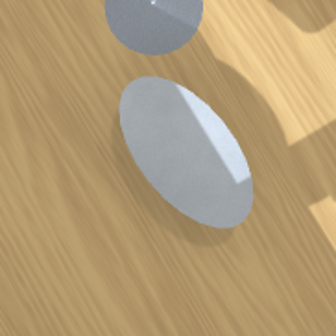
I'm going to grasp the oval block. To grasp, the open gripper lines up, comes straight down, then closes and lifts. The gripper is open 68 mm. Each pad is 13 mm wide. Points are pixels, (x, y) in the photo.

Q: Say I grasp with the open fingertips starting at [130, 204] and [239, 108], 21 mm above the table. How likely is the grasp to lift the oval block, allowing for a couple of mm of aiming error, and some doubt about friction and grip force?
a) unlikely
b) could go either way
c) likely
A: c
